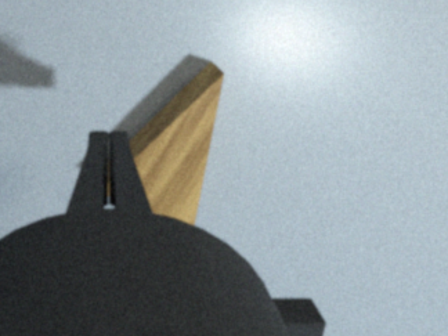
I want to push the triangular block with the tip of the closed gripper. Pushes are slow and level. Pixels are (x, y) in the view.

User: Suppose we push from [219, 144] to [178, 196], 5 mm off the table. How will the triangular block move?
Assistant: It slides, and turns clockwise by about 15° (seen from above).
